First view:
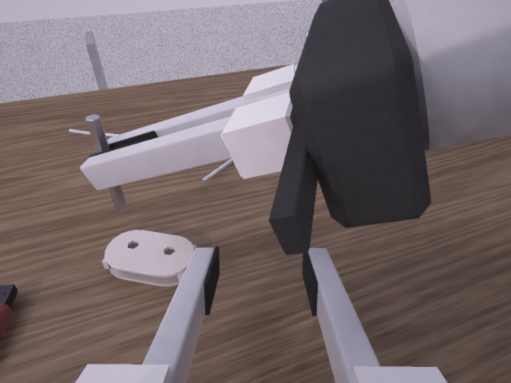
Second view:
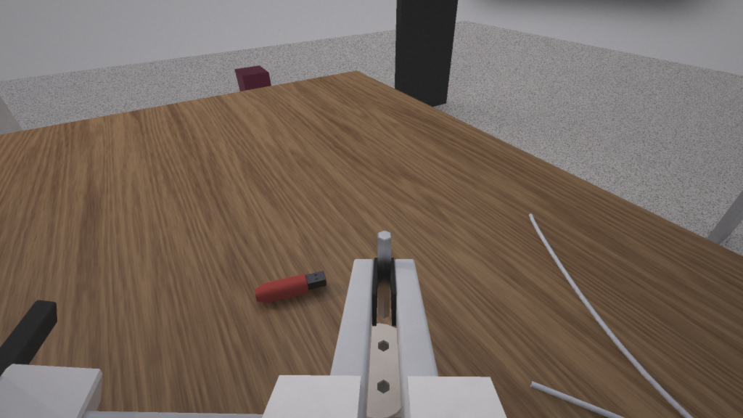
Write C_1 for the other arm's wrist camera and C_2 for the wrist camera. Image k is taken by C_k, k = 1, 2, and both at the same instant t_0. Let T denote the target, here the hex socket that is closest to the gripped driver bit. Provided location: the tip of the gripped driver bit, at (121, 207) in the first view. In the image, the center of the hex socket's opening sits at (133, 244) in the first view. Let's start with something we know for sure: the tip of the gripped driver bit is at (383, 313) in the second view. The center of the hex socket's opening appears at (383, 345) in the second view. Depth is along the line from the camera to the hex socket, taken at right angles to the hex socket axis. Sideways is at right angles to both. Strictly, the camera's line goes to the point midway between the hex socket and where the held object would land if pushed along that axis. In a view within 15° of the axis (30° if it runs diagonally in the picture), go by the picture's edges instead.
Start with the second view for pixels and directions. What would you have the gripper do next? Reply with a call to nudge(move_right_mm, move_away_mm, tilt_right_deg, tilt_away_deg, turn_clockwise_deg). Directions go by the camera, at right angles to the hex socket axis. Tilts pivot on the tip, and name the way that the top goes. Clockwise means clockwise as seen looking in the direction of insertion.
nudge(0.0, 0.0, 0, 0, 0)
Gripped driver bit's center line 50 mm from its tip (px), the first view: (93, 118)
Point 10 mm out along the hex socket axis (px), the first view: (129, 232)
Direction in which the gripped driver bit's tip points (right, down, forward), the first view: [0.00, 0.77, 0.63]
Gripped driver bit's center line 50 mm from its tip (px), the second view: (384, 236)
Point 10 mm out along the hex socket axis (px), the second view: (383, 334)
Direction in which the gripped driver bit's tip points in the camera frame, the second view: [0.00, 0.80, 0.60]
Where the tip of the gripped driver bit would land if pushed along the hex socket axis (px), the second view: (383, 345)
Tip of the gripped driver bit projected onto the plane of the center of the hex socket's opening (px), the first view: (133, 244)
